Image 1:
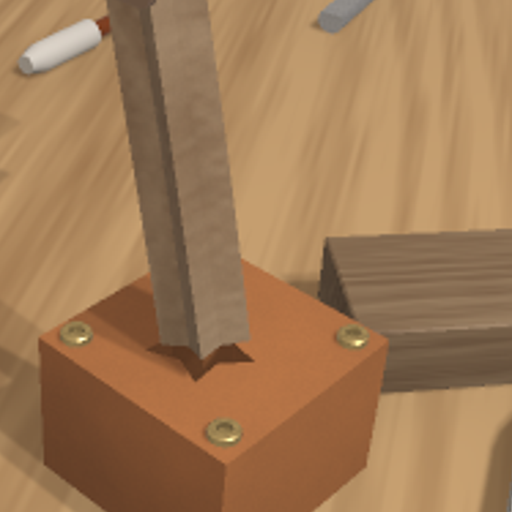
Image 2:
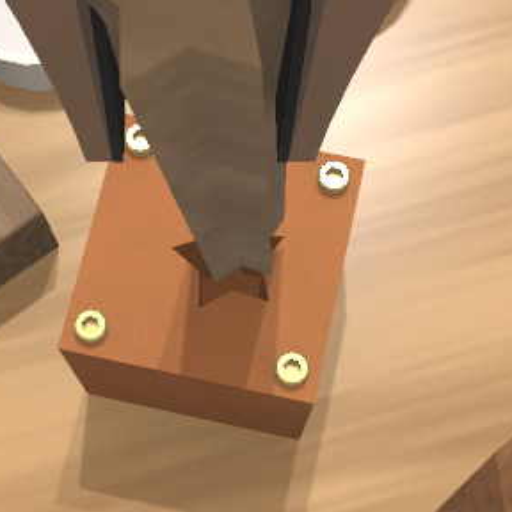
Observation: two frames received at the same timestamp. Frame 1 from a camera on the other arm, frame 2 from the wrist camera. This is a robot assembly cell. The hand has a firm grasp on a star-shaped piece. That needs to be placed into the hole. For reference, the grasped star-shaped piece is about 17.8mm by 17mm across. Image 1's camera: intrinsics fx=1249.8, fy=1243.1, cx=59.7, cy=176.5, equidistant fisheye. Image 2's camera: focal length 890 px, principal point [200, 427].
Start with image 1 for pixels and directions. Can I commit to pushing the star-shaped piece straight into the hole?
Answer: Not yet. Tilt the star-shaped piece's upper end 9.6° to the right and 8.6° toward the viewer, pivoting on its lower end. Shift the star-shaped piece 1 mm to the left and 3 mm away from the viewer. Then guide it straight in.
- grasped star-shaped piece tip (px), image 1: [207, 335]
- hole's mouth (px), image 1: [202, 345]
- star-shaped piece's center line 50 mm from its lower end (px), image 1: [174, 99]
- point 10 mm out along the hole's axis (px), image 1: [204, 306]
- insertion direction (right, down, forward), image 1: [0.02, 0.85, 0.53]
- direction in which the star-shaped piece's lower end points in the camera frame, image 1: [0.17, 0.91, 0.37]
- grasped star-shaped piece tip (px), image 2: [239, 239]
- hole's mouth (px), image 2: [229, 259]
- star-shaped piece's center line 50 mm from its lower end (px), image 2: [223, 167]
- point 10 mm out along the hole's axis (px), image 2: [229, 238]
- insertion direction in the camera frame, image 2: [0.03, 0.20, 0.98]
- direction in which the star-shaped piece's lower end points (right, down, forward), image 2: [0.09, -0.02, 1.00]
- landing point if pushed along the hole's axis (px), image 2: [239, 249]
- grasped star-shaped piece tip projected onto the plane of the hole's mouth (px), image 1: [206, 353]
